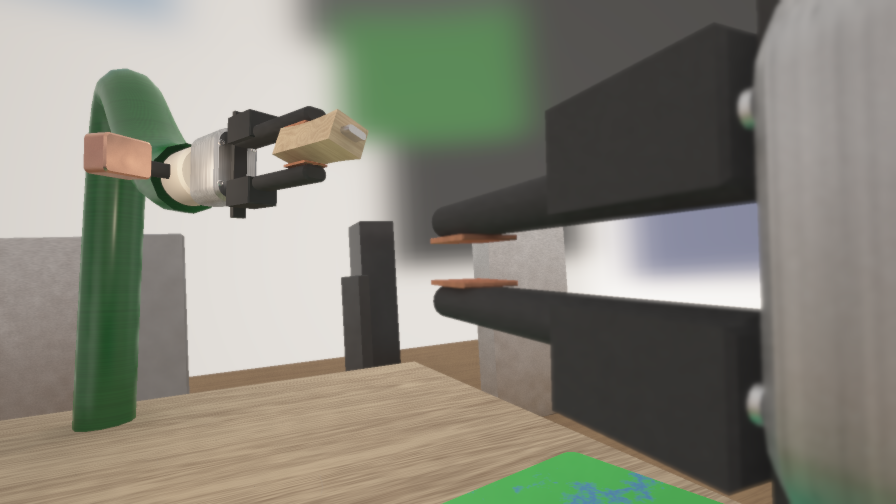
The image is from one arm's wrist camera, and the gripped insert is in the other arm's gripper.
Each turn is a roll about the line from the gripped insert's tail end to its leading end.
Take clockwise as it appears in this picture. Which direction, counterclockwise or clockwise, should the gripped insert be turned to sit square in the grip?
counterclockwise
